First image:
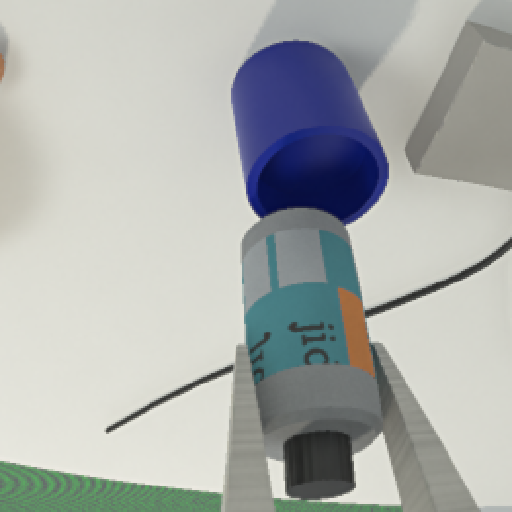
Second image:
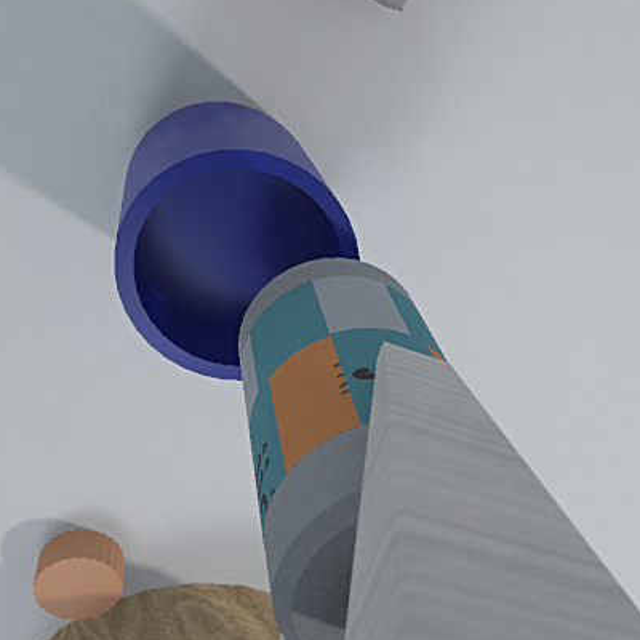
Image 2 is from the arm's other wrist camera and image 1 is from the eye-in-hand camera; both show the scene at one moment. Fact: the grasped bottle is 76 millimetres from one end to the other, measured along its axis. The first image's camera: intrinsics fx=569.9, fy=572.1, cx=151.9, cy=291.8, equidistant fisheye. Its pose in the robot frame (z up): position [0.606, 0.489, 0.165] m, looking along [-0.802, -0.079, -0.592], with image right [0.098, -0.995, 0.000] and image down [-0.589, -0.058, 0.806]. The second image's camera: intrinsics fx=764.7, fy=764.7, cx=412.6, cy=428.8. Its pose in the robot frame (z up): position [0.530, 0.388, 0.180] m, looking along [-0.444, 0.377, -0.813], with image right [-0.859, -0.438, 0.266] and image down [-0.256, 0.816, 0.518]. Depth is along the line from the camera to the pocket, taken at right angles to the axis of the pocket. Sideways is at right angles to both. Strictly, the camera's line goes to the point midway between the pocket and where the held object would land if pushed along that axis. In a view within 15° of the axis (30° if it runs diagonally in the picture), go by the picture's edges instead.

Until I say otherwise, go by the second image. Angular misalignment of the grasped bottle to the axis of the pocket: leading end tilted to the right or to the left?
Right
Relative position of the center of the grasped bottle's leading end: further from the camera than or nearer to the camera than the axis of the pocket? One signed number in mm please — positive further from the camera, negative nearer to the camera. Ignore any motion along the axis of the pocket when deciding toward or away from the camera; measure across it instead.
14
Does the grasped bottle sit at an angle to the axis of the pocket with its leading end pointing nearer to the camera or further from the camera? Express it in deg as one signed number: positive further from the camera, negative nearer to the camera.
-2
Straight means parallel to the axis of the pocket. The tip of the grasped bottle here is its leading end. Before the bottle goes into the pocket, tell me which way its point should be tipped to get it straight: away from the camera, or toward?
Away
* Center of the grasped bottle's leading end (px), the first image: [294, 242]
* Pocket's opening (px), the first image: [318, 184]
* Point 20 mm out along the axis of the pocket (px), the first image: [333, 235]
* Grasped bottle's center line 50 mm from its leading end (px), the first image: [312, 392]
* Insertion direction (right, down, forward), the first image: [0.00, -0.81, 0.59]
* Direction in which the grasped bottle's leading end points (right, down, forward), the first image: [0.05, -0.80, 0.59]
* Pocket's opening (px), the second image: [242, 274]
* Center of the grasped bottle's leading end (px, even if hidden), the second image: [330, 339]
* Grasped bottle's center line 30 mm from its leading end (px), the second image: [361, 432]
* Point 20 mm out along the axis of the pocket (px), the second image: [253, 318]
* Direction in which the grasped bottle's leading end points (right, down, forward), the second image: [-0.24, -0.56, 0.79]
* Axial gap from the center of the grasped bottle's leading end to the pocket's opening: 8 mm
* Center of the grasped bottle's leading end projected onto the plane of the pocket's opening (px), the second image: [323, 322]
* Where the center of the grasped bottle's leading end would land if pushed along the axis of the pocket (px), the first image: [291, 223]
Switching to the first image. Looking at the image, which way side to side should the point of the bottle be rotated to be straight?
Left
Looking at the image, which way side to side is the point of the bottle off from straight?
Right
